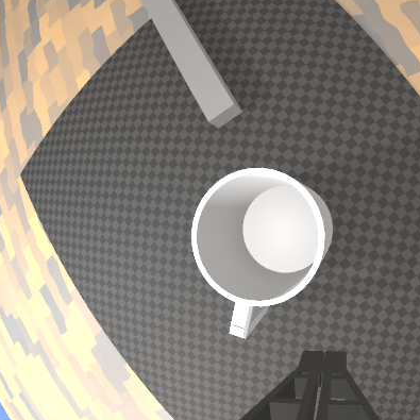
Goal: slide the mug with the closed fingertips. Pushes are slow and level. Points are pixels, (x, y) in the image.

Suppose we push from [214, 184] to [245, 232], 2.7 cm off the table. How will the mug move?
It slides, and turns counterclockwise by about 10° (seen from above).
